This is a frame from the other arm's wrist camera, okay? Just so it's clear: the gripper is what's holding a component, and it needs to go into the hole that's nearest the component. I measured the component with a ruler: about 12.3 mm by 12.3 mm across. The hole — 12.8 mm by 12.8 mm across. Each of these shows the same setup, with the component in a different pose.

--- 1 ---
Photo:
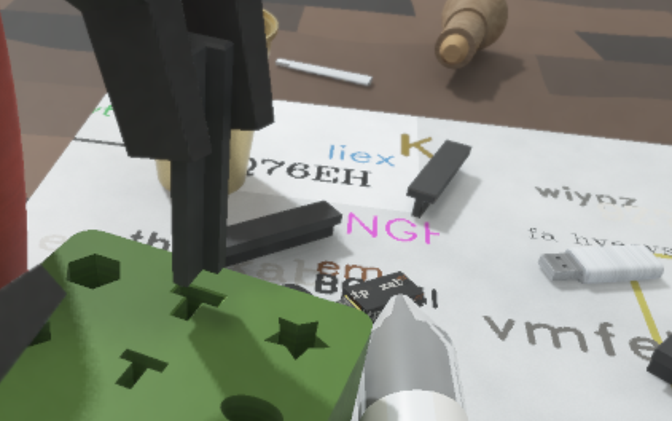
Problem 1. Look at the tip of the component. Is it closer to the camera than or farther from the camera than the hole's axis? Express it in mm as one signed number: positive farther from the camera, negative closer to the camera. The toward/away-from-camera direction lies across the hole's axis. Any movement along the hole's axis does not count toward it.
0
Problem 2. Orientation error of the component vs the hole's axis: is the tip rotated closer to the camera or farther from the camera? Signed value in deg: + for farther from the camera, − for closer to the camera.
0
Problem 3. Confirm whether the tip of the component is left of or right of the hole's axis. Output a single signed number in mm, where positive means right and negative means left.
0
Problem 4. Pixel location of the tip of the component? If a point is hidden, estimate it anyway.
[191, 273]

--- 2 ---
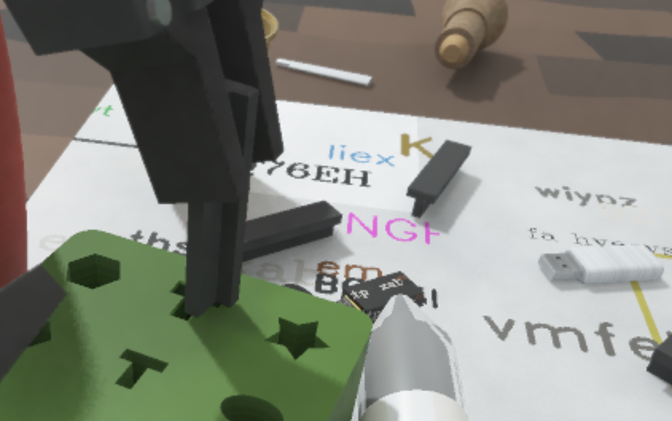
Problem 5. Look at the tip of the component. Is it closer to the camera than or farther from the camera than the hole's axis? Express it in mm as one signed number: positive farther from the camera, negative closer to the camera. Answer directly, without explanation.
-2
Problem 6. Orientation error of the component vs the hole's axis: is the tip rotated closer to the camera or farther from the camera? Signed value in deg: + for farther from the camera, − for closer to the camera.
-1
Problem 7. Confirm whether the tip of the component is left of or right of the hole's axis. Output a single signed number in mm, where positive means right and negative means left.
3
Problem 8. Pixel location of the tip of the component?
[204, 304]

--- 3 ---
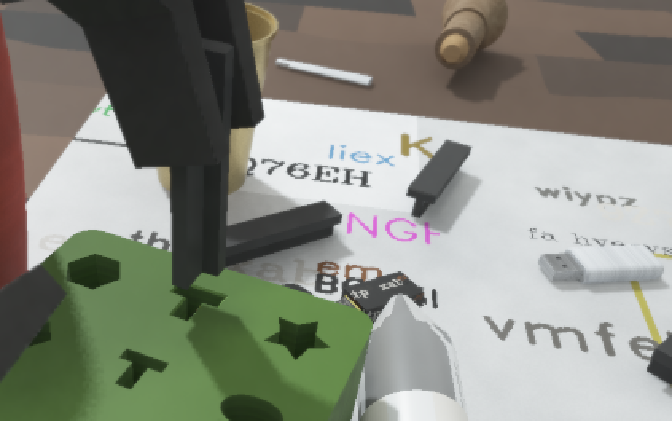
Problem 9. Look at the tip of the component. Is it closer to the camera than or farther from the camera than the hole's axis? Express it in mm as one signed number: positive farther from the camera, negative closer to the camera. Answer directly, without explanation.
0
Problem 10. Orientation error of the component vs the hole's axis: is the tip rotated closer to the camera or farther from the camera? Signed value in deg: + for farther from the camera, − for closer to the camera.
0
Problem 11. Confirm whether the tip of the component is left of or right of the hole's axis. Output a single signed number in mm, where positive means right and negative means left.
0
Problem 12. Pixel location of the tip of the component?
[191, 276]
